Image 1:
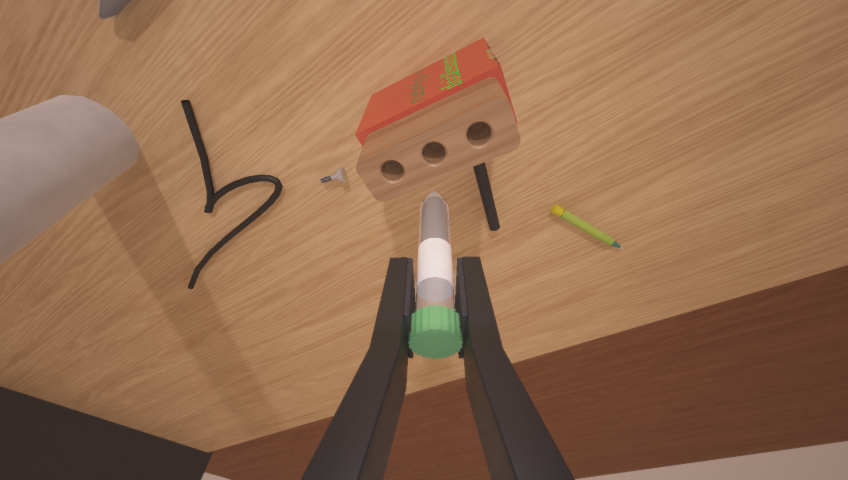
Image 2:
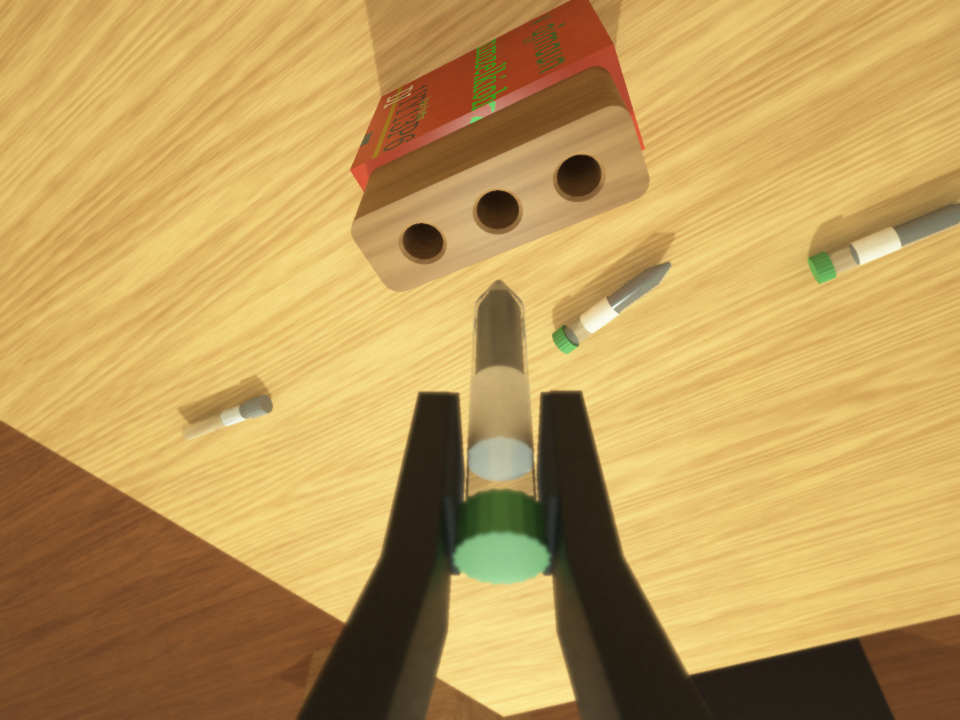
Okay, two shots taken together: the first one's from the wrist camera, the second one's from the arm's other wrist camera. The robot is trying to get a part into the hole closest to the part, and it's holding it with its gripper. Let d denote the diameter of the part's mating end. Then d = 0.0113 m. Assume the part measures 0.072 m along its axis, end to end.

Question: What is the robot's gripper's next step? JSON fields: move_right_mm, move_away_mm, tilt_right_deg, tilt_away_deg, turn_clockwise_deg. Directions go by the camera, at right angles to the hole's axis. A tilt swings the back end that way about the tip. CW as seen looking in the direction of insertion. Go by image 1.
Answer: {"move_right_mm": 0.1, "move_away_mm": 0.0, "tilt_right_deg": 0, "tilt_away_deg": 0, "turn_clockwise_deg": 0}
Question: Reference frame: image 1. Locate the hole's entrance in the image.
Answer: x=433, y=154
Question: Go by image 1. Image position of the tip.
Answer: x=434, y=193
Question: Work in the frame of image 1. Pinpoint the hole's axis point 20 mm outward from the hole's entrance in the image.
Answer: x=434, y=174
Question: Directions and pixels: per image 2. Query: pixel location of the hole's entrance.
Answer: x=497, y=212
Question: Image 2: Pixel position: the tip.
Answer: x=498, y=284
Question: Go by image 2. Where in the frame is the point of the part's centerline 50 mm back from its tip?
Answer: x=500, y=447
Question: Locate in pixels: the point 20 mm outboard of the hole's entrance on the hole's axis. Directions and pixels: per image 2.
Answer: x=498, y=248
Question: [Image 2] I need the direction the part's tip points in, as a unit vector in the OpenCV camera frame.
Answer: [0.02, -0.66, 0.76]
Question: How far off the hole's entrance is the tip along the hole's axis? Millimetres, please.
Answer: 36.4 mm
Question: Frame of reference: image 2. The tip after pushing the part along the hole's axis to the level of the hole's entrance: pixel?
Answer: x=498, y=211
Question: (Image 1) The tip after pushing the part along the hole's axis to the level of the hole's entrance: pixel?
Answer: x=433, y=154
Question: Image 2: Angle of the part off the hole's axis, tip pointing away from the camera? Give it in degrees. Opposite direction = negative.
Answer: 0
